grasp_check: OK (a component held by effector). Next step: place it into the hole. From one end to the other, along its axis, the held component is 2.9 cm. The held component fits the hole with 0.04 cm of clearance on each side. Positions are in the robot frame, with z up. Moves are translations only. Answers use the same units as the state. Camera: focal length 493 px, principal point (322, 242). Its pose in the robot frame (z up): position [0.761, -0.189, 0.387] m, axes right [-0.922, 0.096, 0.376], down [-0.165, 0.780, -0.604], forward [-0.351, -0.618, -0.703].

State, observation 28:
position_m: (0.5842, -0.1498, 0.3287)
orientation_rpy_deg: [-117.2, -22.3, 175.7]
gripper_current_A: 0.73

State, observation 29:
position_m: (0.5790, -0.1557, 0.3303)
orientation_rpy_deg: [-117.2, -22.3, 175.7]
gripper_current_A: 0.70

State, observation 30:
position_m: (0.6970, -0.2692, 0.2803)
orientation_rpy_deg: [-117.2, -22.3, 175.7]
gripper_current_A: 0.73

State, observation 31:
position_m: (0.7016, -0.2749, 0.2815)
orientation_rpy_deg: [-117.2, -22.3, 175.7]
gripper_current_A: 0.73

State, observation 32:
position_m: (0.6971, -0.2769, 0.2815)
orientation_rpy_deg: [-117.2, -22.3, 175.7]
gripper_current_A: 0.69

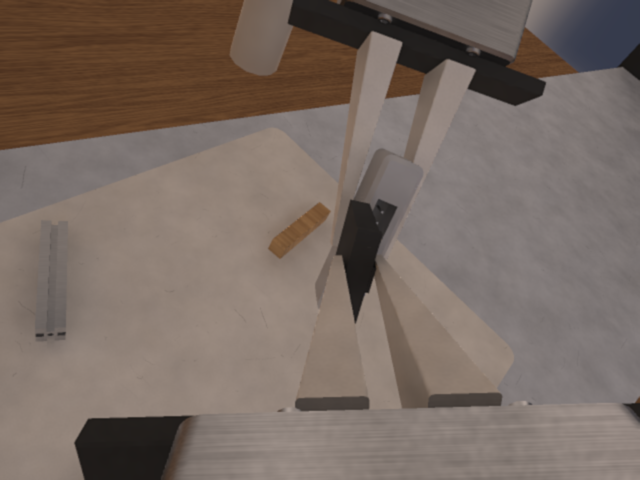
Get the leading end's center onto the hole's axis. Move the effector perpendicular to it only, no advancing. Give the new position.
(0.6898, -0.2760, 0.2833)

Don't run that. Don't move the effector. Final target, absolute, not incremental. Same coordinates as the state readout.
(0.6971, -0.2769, 0.2815)
